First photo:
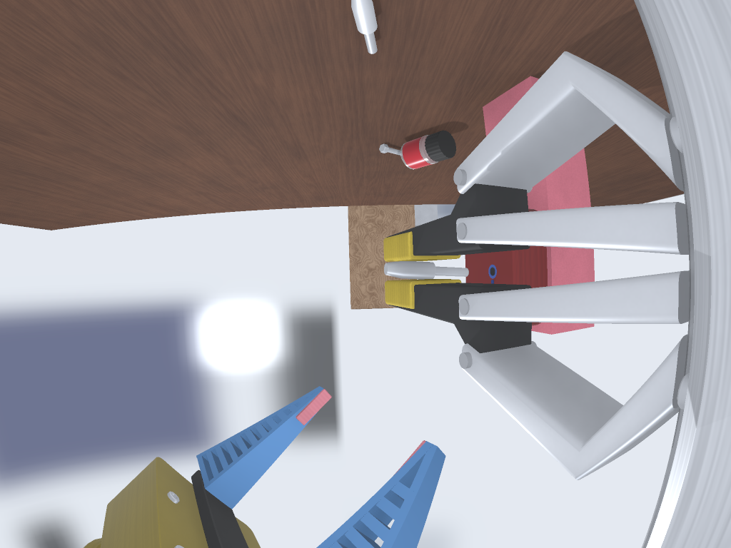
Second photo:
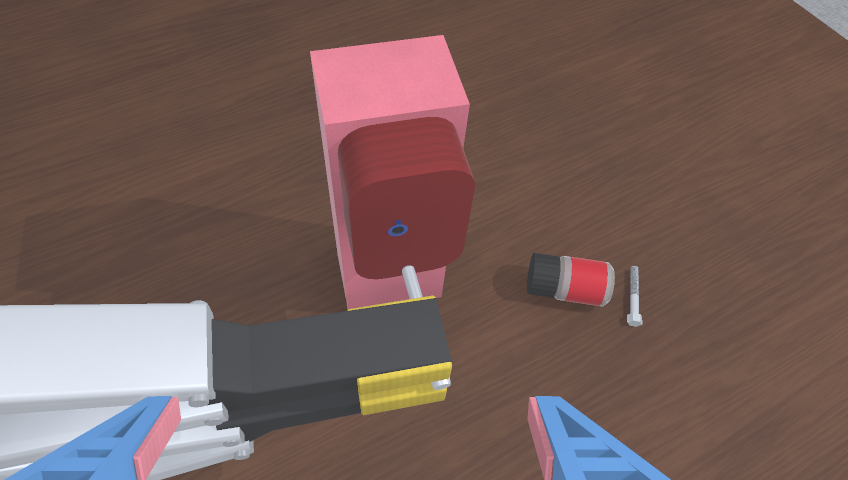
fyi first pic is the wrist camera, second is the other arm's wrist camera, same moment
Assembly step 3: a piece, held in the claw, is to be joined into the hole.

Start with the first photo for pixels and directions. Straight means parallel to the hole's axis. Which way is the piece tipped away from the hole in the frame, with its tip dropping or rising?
dropping
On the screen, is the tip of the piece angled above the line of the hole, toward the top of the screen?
No
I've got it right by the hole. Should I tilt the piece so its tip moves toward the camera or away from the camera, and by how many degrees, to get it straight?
Tip away from the camera, 2.3°
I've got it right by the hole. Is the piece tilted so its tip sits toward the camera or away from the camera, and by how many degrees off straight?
Tip toward the camera, 2.3°
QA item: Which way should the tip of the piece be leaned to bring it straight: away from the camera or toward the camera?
The tip should be leaned 2.3° away from the camera.
